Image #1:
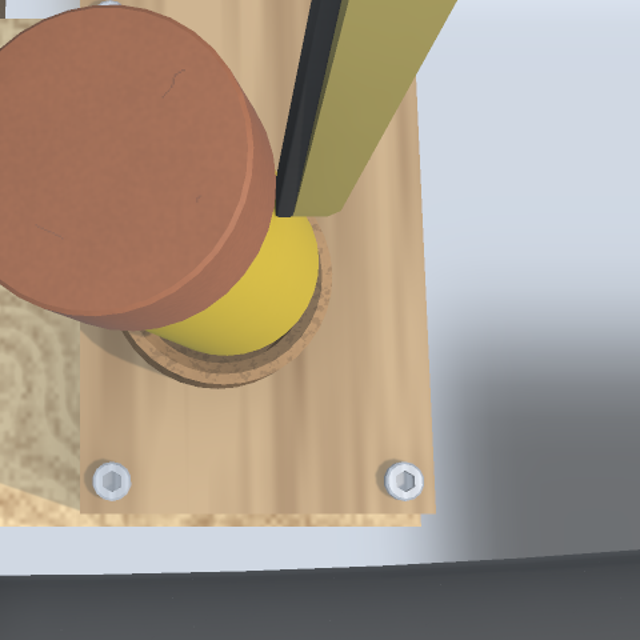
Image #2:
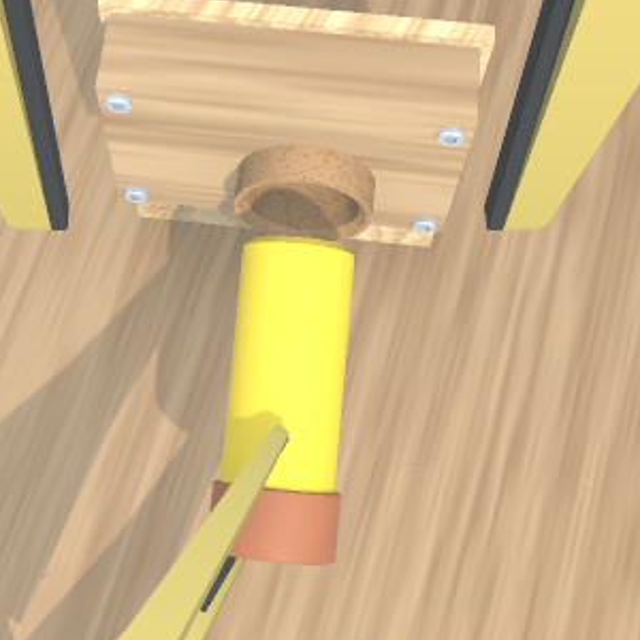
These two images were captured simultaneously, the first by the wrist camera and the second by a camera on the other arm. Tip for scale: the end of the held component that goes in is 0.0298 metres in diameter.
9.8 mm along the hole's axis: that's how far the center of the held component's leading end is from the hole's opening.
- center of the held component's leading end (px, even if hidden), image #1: [227, 265]
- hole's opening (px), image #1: [221, 273]
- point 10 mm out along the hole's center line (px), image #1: [227, 263]
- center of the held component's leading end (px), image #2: [299, 244]
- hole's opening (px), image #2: [302, 212]
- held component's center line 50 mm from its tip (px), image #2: [281, 433]
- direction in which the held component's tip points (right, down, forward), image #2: [0.10, -0.99, 0.14]
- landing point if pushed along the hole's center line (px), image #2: [303, 212]
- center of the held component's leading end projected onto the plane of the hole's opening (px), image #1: [221, 274]

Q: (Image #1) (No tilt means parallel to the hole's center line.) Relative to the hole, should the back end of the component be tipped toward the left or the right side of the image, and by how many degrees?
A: Toward the right side, 16 degrees

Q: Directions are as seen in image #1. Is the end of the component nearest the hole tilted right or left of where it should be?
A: right

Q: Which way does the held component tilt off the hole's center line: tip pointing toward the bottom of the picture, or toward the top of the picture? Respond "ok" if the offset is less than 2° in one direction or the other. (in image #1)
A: ok
